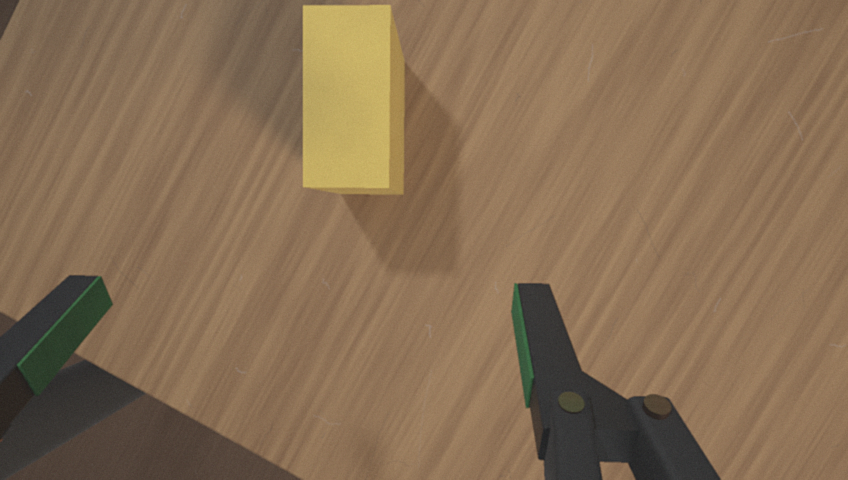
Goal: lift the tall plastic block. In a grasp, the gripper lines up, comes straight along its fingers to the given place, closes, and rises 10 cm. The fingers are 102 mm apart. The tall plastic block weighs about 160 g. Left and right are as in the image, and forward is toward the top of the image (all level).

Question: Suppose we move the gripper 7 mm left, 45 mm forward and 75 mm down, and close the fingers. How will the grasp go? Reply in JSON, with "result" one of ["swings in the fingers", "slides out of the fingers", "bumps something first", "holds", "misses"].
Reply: {"result": "holds"}
